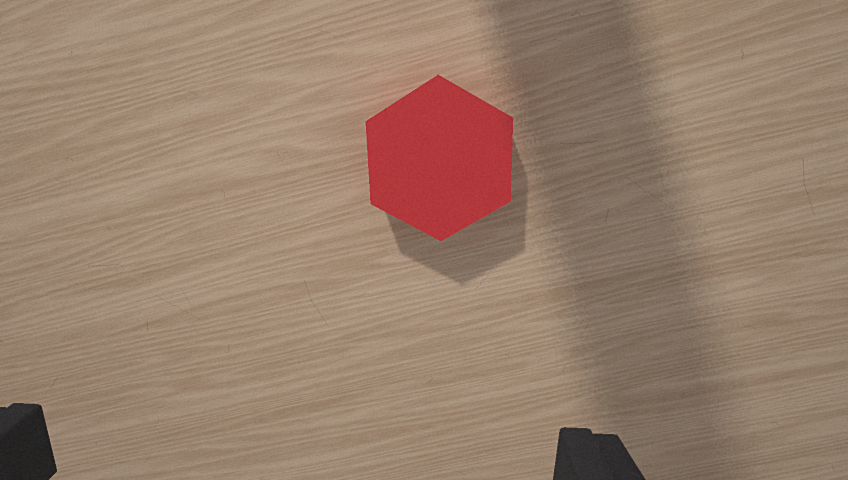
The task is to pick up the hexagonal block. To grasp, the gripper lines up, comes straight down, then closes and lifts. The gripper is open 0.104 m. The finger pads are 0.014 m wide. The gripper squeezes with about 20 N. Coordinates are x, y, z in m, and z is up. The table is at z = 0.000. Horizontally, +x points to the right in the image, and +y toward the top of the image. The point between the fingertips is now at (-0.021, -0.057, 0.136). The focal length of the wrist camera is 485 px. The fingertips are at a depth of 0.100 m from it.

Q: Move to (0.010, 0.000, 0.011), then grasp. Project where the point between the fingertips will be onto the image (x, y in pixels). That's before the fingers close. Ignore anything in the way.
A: (444, 123)

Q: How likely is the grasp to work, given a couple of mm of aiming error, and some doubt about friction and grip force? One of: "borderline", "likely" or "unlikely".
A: likely
